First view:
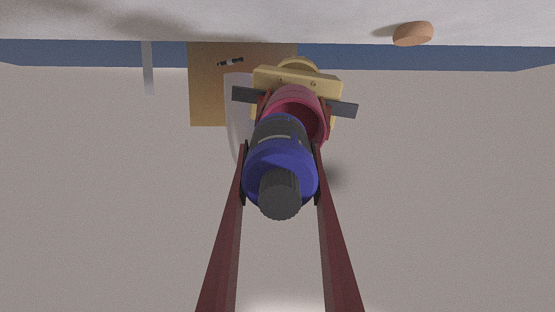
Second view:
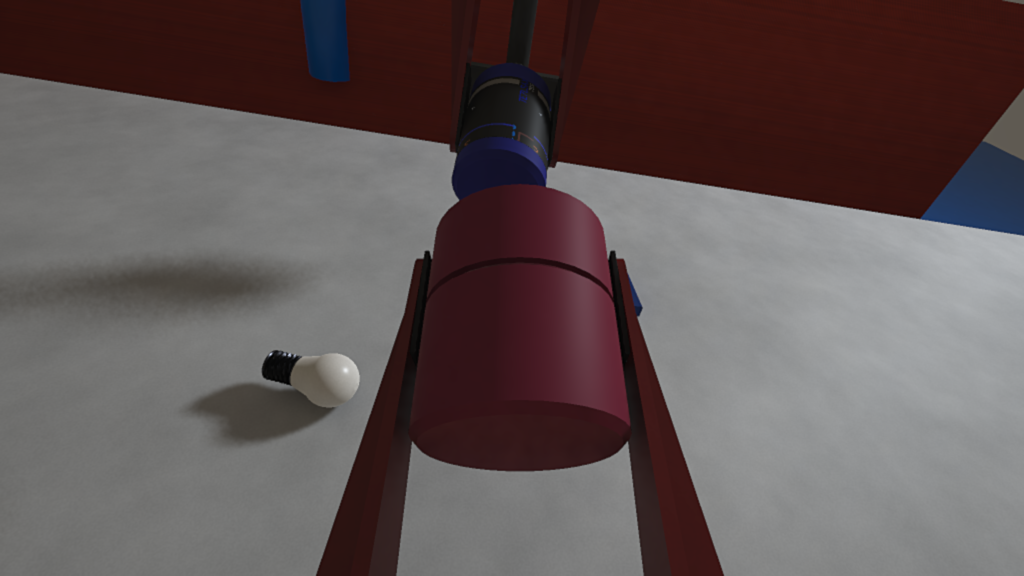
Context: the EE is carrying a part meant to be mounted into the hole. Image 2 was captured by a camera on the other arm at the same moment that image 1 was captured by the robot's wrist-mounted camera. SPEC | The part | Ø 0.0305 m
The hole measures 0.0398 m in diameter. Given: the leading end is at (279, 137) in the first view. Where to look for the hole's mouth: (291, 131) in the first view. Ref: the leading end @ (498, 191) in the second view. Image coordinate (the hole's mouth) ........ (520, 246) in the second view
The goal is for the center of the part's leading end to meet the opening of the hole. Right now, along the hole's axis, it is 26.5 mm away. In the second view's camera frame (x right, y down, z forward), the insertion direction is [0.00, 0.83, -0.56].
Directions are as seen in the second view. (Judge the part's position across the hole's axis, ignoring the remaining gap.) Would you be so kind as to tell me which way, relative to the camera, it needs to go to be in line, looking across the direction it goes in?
Toward the camera
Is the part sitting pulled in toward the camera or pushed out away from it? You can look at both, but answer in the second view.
Pushed out away from the camera, 5.1 mm.
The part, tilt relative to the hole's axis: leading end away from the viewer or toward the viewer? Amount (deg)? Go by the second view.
away, 0.2°
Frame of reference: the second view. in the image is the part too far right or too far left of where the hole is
too far left
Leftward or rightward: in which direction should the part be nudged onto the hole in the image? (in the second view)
Rightward
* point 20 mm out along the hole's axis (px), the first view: (290, 142)
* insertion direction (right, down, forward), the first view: [0.07, -0.42, 0.90]
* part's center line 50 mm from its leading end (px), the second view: (511, 99)
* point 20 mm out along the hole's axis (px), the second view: (520, 194)
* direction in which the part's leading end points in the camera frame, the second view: [-0.08, 0.83, -0.56]
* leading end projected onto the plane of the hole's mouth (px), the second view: (495, 256)
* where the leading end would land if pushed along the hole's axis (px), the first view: (282, 123)
